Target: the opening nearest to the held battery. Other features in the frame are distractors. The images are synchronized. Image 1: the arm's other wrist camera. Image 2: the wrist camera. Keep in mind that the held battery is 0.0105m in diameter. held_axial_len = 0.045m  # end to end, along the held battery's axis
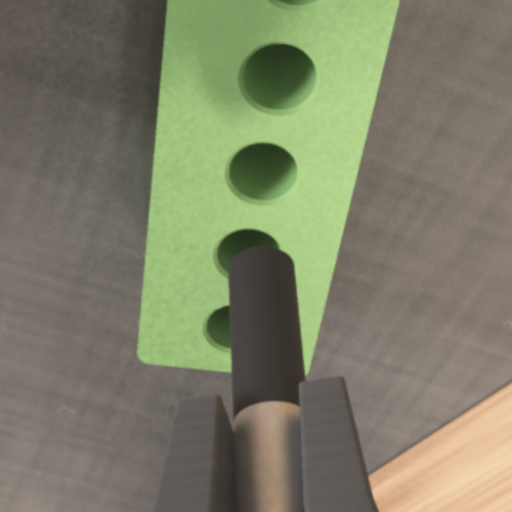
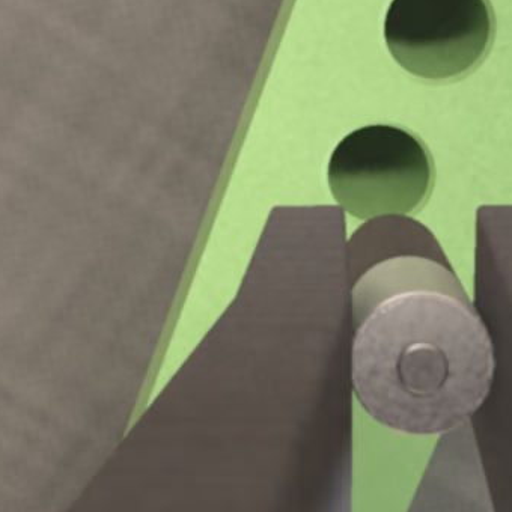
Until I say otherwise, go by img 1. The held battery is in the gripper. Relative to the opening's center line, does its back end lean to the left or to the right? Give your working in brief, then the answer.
Tip at [261, 266]
30 mm back along its center line: [272, 435]
If it were straight, that would be at [260, 410]
The difference has a component of 12.5 px to the right
At about 7.48 px/mm, that's 12.5 / 7.48 = 1.7 mm
Its back end leans asin(1.7 / 30) = 3° that way, so its tip points to the left
Answer: Right
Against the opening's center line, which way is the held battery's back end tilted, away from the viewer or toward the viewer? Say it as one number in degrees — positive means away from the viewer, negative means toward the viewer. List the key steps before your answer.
If it were straight, the held battery would be seen about 39° from end-on
It's seen about 50° from end-on
Its back end leans 50 - 39 = 11° away from the viewer, so its tip points toward the viewer
Answer: 11
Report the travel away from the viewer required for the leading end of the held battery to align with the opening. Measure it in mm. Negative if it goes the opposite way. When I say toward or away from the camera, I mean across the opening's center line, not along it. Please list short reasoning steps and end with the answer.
Img 1: tip at [261, 266], opening at [263, 174]
Img 2: tip at [392, 263], opening at [378, 175]
Let g be the gap along the axis, d the offset away from img 1's camera, and s the offset to the right in img 1
s ≈ -0.2 mm
In img 1 it looks 14.5 mm out along the axis: 0.55 g + 0.83 d = 14.5
In img 2 it looks 9.2 mm out along the axis: 0.29 g - 0.88 d - 0.37 s = 9.2
Solving: g = 28.1 mm, d = -1.1 mm
Answer: 1.1
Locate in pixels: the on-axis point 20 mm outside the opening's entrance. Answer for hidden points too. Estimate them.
[262, 241]
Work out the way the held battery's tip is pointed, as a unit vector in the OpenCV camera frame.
[-0.05, -0.74, 0.67]
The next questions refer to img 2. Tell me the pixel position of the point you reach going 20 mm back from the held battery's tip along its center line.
[403, 300]
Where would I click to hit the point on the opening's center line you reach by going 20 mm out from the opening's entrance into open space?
[387, 228]
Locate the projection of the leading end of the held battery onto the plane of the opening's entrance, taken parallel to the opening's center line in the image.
[378, 184]
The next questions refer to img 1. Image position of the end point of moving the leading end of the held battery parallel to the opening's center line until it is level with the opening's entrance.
[261, 169]
